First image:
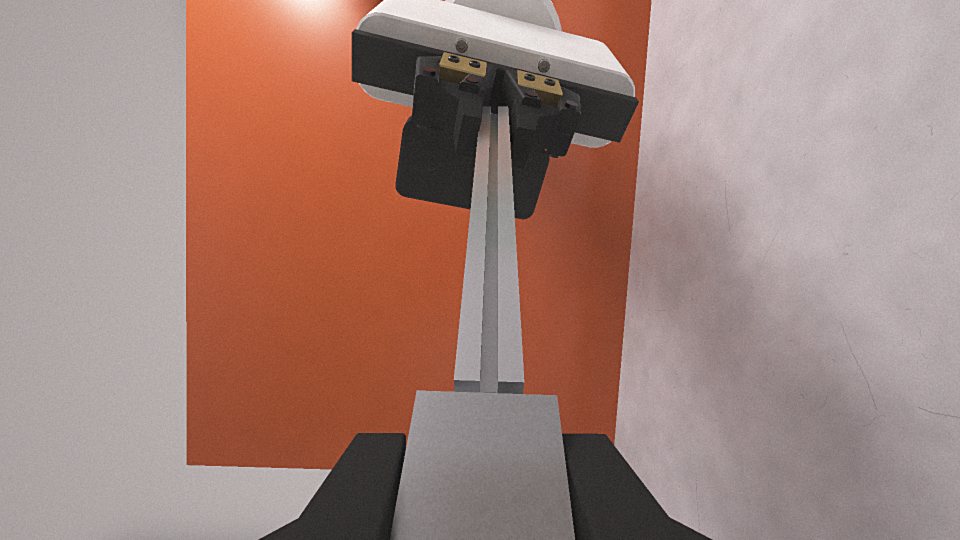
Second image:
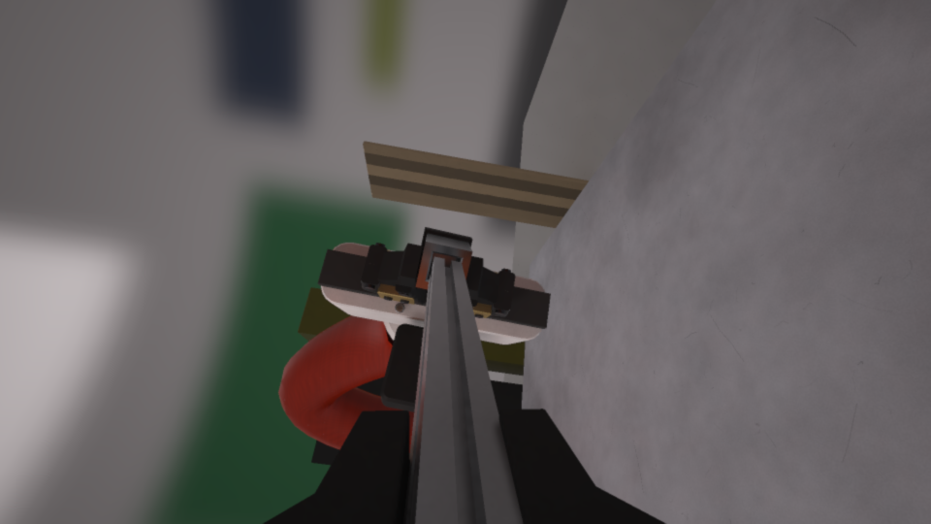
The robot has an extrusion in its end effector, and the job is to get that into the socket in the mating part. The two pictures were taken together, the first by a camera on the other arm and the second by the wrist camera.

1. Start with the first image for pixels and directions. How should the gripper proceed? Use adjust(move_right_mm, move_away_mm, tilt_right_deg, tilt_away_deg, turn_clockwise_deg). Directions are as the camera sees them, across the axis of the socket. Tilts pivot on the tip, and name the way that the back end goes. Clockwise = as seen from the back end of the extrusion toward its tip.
adjust(-0.3, 0.1, 0, 0, 0)
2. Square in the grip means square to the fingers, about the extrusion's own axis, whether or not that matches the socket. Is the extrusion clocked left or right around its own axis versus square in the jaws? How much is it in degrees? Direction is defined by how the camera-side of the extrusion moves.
12° left
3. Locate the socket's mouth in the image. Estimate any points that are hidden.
[485, 429]
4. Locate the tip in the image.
[488, 400]
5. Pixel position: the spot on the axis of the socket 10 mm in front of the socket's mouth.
[487, 370]
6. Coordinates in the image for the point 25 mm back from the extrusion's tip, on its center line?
[490, 287]
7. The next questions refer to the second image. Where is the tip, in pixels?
[444, 272]
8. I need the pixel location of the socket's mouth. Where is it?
[444, 269]
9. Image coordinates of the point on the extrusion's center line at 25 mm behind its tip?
[445, 292]
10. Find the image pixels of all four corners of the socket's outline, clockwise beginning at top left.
[433, 252], [461, 258], [454, 285], [427, 280]
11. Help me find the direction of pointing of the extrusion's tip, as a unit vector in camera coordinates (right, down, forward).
[-0.06, -0.21, 0.97]
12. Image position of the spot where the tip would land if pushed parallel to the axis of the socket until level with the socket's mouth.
[444, 269]
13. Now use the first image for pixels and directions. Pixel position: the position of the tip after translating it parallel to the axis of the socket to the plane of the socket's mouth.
[487, 428]
